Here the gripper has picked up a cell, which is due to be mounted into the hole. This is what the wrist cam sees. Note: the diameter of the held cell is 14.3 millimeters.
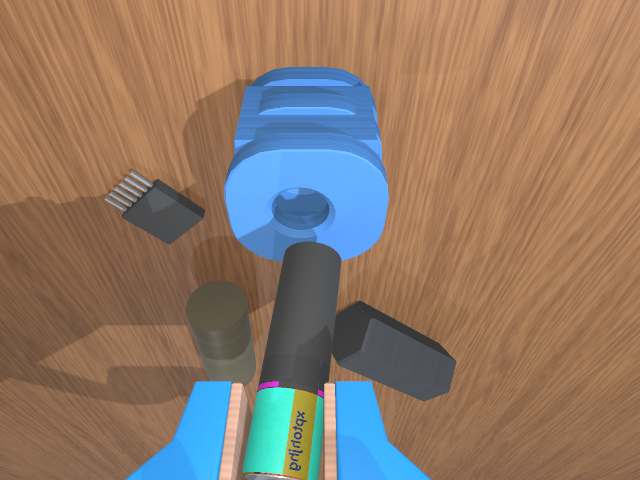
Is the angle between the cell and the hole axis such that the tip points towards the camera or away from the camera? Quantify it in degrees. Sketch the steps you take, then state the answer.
If it were straight, the cell would be seen about 50° from end-on
It's seen about 57° from end-on
Its rear end leans 57 - 50 = 7° away from the camera, so its tip points towards the camera
Answer: towards, 7 deg
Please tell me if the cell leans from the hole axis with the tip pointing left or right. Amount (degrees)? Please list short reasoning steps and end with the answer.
Tip at (312, 257)
30 mm back along its center line: (295, 375)
If it were straight, that would be at (311, 370)
The difference has a component of 16.0 px left
At about 4.84 px/mm, that's 16.0 / 4.84 = 3.3 mm
Its rear end leans asin(3.3 / 30) = 6° that way, so its tip points right
Answer: right, 6 deg
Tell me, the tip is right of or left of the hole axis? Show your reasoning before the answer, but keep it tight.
Tip at (312, 257), hole at (300, 214)
Gap along the axis ≈ 10.9 mm
Pushed straight in, it lands at (313, 225)
Its miss has a component of 13.4 px right
Scale that way ≈ 3.83 px/mm
Offset = 13.4 / 3.83 = 3.5 mm
Answer: right
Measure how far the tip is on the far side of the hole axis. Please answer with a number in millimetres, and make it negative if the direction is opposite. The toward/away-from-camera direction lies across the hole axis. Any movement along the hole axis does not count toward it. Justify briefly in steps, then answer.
Tip at (312, 257), hole at (300, 214)
Gap along the axis ≈ 10.9 mm
Pushed straight in, it lands at (313, 225)
Its miss has a component of 11.1 px away from the camera
Scale that way ≈ 2.7 px/mm
Offset = 11.1 / 2.7 = 4.1 mm
Answer: +4.1
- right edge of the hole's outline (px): (329, 215)
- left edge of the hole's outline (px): (271, 213)
